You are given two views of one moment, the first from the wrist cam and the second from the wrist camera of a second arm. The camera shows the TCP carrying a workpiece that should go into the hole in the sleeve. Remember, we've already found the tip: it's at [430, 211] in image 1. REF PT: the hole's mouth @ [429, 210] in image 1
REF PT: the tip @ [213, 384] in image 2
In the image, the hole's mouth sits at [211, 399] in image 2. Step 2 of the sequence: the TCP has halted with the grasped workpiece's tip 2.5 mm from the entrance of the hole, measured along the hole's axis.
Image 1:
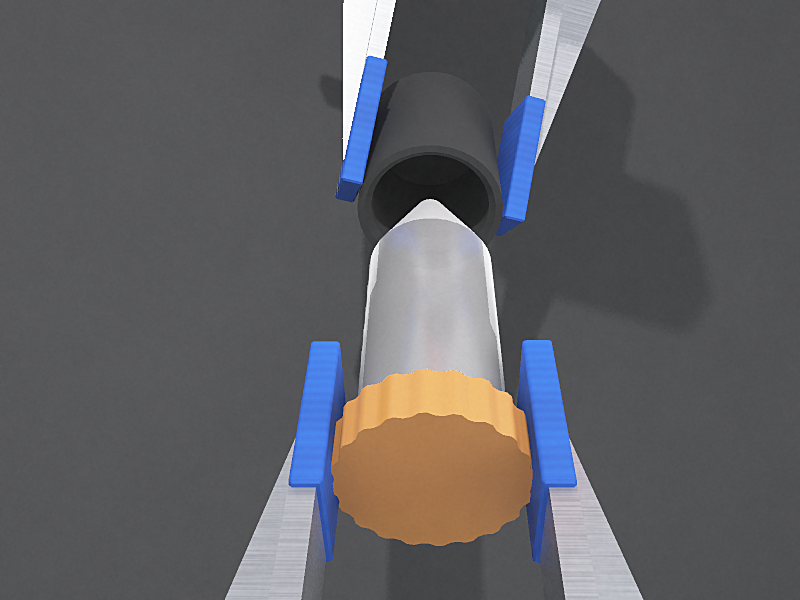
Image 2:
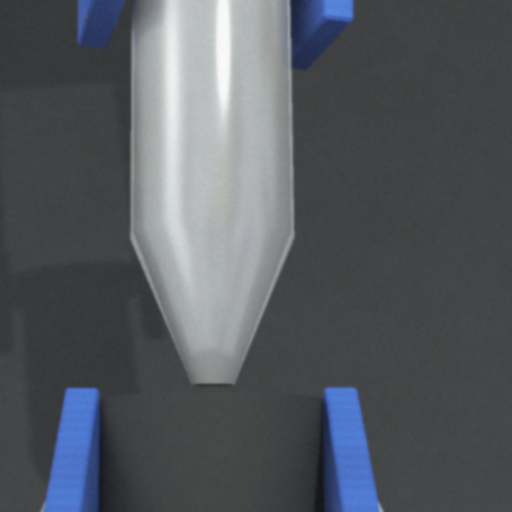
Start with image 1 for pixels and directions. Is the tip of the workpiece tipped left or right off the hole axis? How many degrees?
left, 0.2 deg
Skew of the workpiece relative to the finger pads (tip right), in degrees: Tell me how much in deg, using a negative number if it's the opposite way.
0.0
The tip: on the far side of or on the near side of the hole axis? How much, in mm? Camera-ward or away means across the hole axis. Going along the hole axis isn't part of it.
near side, 1.4 mm
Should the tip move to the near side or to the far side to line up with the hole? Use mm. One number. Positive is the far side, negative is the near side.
1.4
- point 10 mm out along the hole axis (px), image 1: [430, 231]
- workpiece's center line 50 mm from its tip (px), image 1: [431, 336]
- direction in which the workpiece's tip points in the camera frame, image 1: [0.02, -0.62, 0.78]
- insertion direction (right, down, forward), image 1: [0.03, -0.62, 0.78]
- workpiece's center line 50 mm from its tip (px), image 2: [211, 108]
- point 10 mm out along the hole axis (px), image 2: [210, 342]
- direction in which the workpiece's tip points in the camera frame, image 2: [0.00, 0.99, -0.13]
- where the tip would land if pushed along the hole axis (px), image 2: [213, 399]
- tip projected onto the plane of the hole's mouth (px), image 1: [430, 206]
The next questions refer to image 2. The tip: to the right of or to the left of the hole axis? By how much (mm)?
right, 0.4 mm
